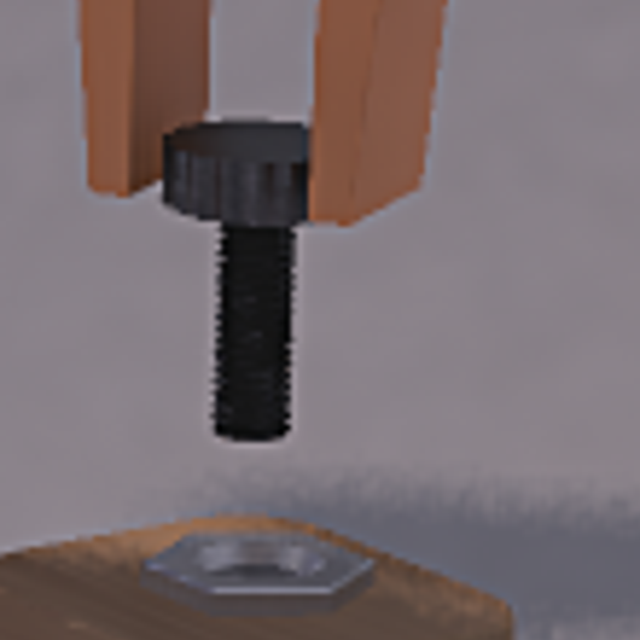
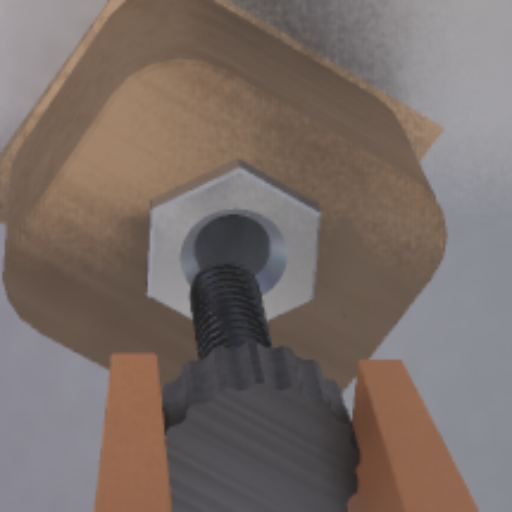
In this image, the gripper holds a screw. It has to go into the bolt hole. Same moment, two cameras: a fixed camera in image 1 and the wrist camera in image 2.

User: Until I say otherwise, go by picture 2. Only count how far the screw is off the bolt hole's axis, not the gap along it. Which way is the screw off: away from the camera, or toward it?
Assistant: toward
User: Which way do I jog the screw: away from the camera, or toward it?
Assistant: away
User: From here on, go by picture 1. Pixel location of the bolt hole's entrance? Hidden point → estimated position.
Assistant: (258, 560)
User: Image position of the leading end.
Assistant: (250, 433)
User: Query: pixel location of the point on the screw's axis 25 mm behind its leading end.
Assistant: (259, 186)
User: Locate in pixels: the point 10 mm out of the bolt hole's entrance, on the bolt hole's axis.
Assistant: (262, 462)
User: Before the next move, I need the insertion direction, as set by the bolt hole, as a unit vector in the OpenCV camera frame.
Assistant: [-0.04, 0.97, 0.24]
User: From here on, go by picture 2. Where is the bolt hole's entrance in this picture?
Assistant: (233, 256)
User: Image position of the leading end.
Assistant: (224, 291)
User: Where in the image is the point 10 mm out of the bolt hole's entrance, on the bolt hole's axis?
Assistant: (243, 305)
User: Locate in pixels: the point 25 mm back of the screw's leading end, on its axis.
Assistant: (251, 440)
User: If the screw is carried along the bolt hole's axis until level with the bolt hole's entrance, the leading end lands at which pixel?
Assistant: (213, 234)
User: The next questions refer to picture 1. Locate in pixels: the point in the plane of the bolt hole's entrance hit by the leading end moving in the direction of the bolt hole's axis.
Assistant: (246, 548)
